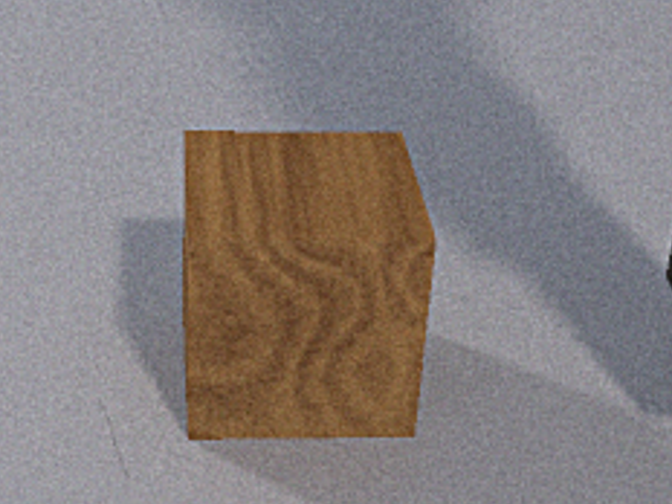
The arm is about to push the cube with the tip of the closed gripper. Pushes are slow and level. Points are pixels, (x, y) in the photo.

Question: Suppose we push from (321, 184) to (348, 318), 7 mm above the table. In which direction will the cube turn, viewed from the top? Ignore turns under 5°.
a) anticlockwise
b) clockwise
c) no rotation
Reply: b
